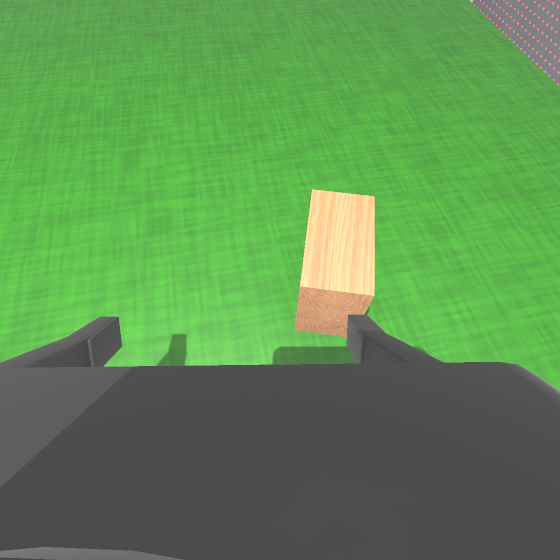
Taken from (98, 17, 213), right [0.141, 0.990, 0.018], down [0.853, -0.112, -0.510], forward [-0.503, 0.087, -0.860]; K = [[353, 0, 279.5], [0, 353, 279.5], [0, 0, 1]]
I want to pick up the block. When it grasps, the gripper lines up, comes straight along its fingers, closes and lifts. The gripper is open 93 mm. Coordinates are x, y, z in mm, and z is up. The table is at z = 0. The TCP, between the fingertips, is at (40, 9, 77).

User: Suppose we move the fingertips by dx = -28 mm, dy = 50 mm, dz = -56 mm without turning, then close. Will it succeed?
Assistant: Yes
